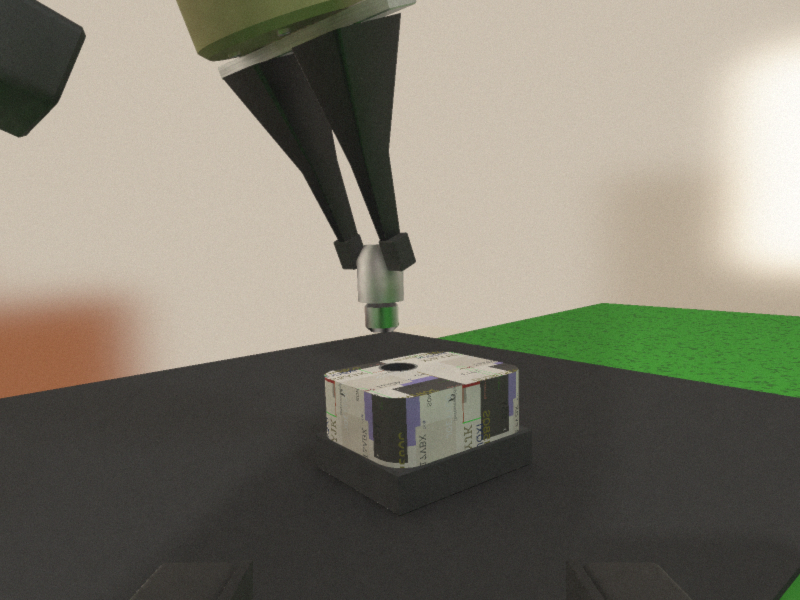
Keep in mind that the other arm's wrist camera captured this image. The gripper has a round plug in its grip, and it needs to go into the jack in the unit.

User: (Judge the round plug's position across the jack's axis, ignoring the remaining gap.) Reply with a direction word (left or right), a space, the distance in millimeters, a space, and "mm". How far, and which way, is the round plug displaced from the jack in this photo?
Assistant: left 6.7 mm
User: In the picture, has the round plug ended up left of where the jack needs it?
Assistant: Yes
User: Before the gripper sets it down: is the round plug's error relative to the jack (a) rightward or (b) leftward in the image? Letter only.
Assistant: b
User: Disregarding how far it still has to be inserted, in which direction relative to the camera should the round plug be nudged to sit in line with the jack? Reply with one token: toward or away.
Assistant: toward
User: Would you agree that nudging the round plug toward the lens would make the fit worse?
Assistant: No
